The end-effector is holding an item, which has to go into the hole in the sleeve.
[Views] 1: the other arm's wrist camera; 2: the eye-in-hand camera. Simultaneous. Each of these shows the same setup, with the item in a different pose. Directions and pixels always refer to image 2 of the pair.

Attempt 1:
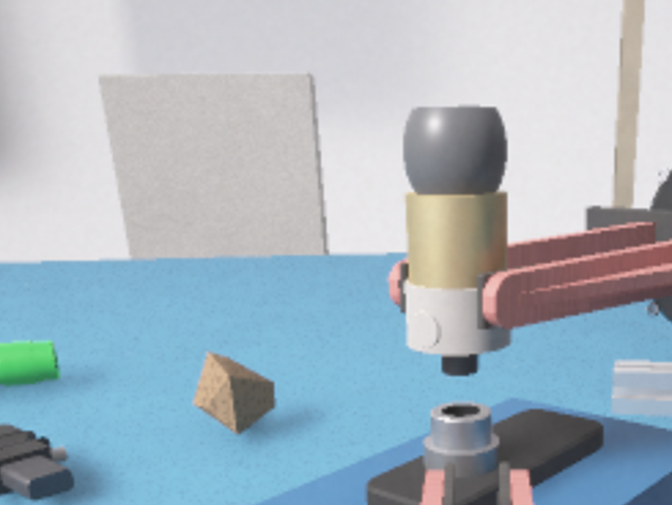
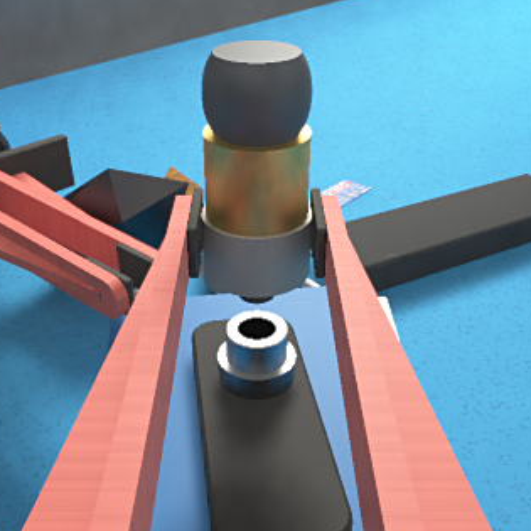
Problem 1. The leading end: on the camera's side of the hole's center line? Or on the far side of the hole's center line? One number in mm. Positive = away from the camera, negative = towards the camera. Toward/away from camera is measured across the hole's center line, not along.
0
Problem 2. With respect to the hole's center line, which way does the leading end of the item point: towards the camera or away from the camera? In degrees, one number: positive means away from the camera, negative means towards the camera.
0.0
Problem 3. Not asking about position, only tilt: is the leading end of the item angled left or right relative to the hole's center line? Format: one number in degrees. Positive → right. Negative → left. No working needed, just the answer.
0.0
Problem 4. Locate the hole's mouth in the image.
(256, 328)

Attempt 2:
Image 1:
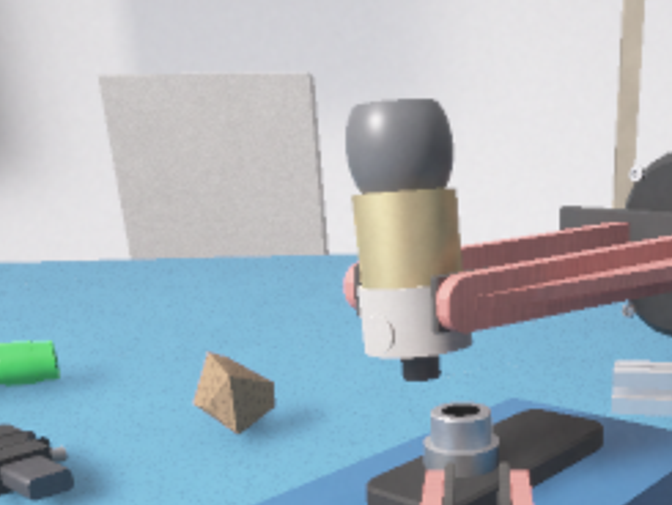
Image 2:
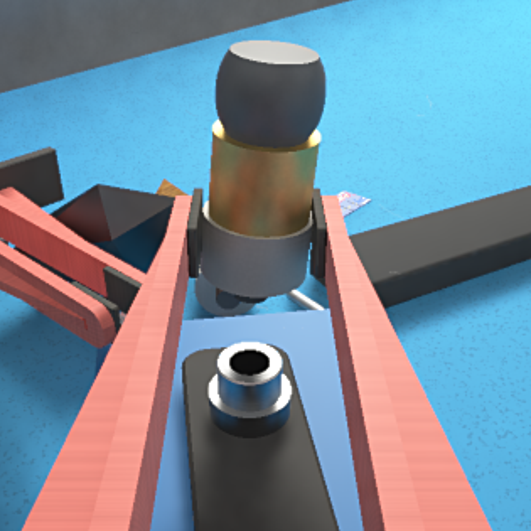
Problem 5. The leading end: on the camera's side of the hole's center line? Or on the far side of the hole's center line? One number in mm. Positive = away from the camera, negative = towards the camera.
12
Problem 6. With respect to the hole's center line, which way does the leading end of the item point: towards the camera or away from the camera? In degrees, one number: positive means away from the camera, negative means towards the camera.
0.0
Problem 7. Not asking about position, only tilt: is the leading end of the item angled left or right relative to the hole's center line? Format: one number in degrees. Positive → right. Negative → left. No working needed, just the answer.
-4.9
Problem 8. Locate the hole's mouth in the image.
(249, 361)

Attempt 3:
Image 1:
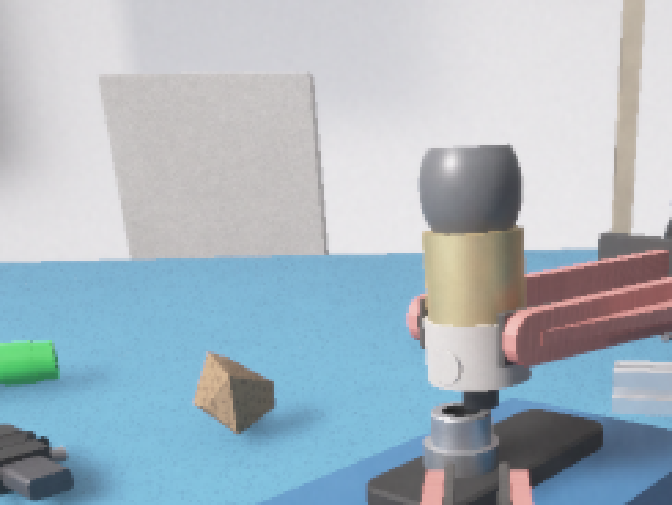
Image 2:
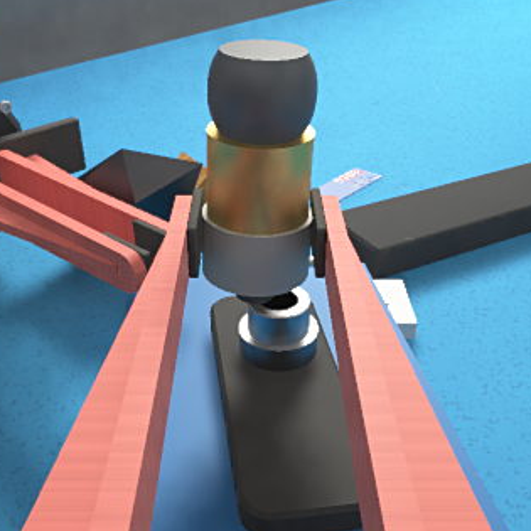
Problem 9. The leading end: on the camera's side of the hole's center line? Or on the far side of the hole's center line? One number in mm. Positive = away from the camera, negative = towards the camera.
-1
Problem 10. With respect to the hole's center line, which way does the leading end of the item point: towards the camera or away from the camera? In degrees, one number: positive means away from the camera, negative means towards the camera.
-0.9
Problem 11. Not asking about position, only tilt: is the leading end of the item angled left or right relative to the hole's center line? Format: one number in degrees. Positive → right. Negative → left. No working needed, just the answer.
-1.9
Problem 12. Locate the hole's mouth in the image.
(278, 299)

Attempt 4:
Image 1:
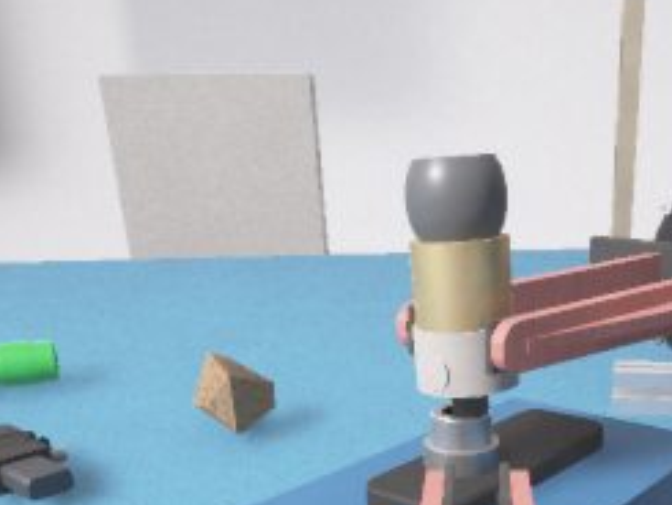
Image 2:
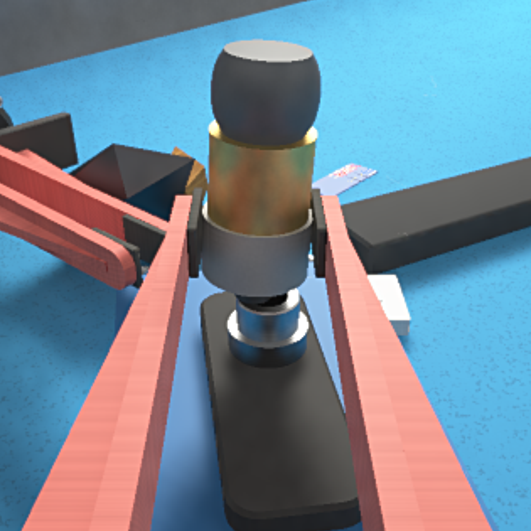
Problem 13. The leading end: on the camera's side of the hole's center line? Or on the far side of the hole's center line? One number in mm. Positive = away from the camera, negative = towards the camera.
0
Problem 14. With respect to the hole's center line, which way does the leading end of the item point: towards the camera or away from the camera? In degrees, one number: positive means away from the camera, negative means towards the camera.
-0.9
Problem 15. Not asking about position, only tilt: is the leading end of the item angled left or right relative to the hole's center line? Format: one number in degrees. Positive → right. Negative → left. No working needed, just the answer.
-3.2
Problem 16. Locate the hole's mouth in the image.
(268, 295)

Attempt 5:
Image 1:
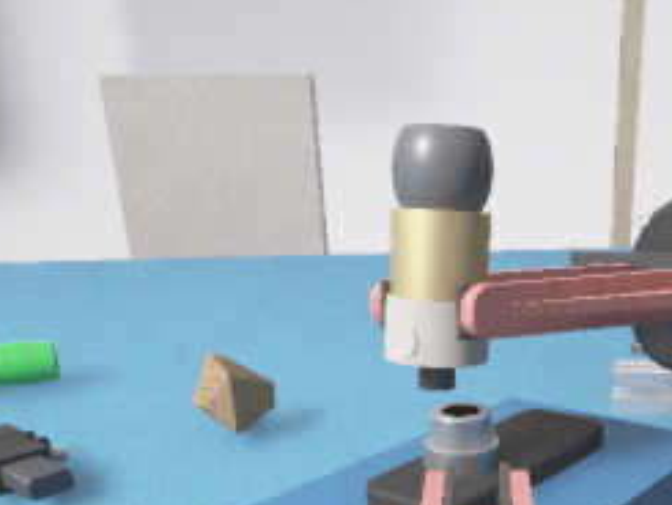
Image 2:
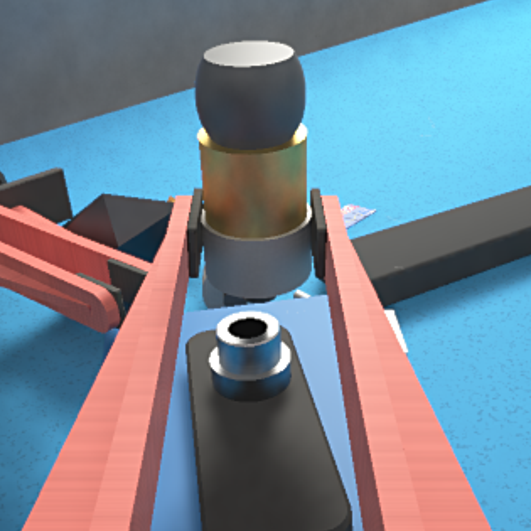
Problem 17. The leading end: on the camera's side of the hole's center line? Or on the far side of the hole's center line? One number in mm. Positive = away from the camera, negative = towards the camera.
5
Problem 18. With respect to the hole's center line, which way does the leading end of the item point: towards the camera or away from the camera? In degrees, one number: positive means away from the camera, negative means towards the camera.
6.0
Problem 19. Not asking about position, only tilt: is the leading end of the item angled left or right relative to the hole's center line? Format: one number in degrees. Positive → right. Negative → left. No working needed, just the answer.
-1.1
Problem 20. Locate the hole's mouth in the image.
(247, 327)

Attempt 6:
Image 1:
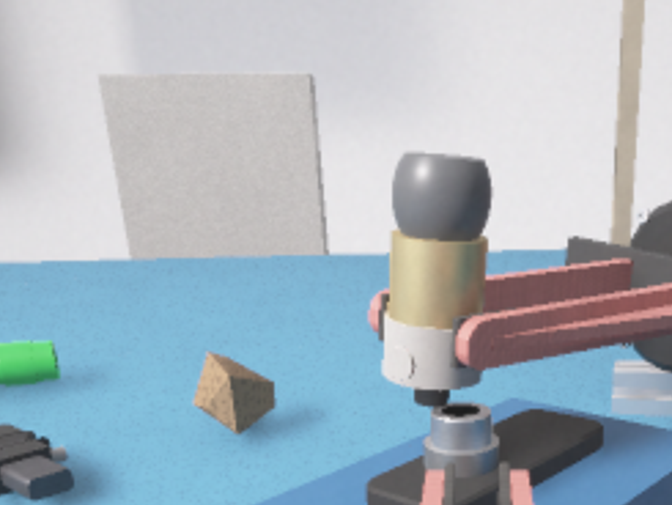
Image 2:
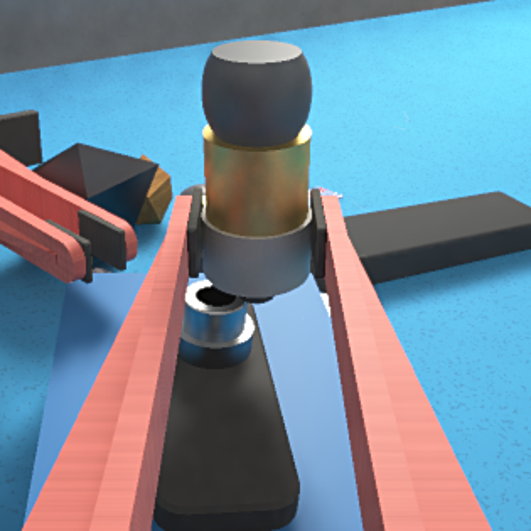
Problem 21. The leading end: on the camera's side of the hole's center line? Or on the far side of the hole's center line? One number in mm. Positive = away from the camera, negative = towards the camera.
1
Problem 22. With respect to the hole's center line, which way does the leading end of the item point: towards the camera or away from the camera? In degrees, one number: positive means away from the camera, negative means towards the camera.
2.5
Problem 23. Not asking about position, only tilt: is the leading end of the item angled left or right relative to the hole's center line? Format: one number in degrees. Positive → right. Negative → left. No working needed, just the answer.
4.5
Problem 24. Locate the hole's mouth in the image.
(215, 295)
